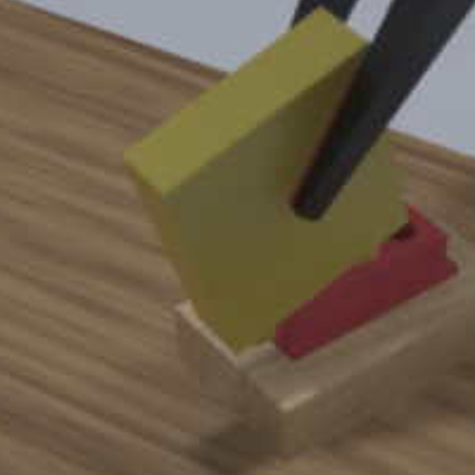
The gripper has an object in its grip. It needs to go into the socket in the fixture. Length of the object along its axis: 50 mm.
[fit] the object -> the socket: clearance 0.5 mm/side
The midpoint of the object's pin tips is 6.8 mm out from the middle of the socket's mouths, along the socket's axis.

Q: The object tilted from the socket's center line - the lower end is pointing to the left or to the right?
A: Right
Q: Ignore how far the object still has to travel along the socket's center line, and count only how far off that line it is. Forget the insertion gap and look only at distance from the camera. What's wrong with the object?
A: Too close to the camera.
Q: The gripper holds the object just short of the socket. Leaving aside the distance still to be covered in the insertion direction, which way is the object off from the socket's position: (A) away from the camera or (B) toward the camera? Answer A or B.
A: B
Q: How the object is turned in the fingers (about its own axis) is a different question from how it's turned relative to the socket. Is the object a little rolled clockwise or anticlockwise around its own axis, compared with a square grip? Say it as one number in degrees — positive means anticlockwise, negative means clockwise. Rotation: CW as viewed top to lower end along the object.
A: 12
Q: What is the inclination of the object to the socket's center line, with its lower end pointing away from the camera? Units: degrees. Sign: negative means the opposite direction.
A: 12
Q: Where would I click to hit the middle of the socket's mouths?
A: [351, 254]
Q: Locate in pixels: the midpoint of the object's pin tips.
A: [311, 292]
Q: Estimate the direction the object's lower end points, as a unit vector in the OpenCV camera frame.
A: [0.19, 0.46, 0.87]
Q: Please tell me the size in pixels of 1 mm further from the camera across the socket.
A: 3.2
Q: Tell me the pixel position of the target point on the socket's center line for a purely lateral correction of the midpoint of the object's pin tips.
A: [352, 227]
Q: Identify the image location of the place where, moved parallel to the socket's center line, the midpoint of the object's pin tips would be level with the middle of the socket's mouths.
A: [311, 319]
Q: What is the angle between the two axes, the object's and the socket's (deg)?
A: 17 degrees
